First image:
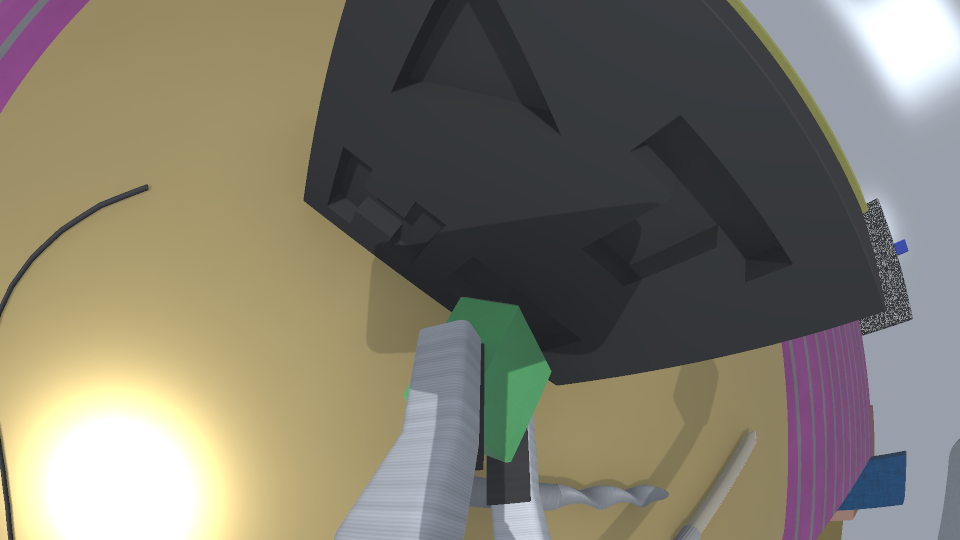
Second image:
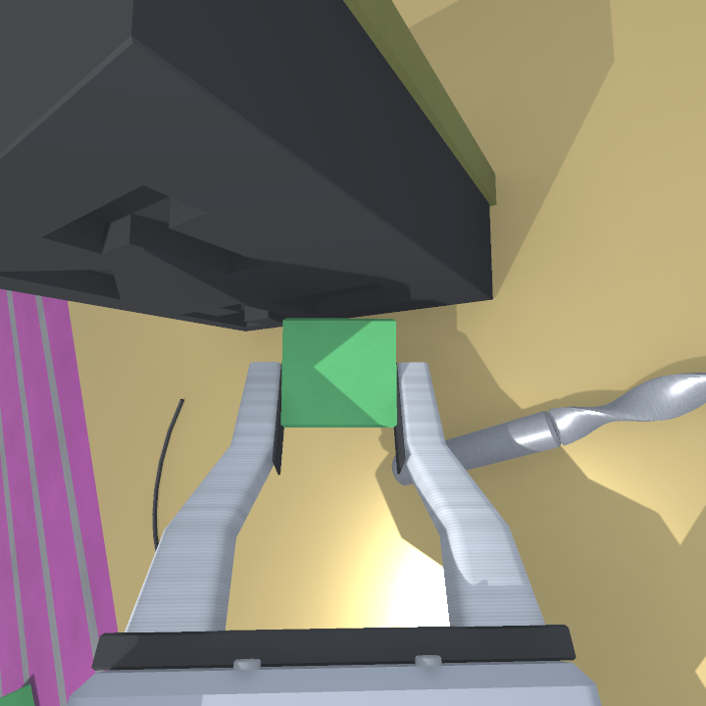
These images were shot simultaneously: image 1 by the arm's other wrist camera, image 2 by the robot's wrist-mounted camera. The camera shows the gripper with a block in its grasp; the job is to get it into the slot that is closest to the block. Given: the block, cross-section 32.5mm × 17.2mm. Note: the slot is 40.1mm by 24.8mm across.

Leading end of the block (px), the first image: (510, 334)
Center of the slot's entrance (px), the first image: (508, 311)
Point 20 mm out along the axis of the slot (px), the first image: (478, 369)
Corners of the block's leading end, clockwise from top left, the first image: (466, 297), (518, 305), (549, 367), (505, 357)
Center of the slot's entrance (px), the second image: (342, 301)
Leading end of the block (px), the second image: (339, 323)
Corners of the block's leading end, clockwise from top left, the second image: (286, 318), (392, 318), (386, 327), (292, 327)
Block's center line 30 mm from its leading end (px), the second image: (339, 421)
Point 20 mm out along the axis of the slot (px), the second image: (342, 363)
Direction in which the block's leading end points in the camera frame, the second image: [0.00, -0.99, 0.11]
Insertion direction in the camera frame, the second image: [0.00, -0.99, 0.11]
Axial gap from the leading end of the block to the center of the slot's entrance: 8 mm
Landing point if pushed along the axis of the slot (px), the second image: (339, 297)
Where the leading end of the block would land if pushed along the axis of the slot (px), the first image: (521, 312)
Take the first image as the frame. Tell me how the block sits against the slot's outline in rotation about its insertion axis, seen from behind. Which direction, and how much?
Clockwise, 35.5 degrees
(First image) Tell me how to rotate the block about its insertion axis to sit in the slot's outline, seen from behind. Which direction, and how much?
Counterclockwise, 35.5 degrees
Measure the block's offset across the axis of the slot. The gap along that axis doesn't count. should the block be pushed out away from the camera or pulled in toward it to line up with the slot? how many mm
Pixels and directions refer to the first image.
pushed out away from the camera, 3 mm
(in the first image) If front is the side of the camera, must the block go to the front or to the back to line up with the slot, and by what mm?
To the back, 3 mm.
